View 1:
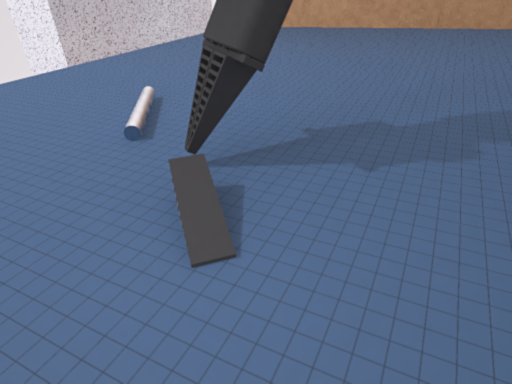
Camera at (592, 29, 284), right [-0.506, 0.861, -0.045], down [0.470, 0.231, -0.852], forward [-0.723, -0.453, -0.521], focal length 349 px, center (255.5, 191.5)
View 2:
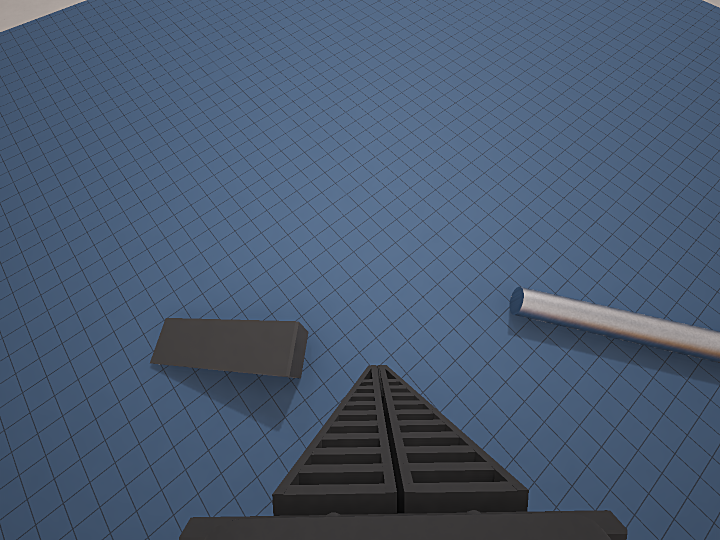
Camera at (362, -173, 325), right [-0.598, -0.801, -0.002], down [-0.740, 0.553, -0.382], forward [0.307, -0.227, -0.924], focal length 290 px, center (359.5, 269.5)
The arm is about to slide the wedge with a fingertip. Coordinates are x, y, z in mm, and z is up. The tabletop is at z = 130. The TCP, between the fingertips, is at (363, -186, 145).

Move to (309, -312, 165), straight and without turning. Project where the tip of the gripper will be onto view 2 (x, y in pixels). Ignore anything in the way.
(614, 310)

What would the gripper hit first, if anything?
Nothing

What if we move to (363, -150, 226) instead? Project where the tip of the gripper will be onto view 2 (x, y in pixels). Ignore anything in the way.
(297, 433)

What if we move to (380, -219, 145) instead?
(402, 316)

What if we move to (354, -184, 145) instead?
(385, 388)

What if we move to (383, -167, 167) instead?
(327, 360)
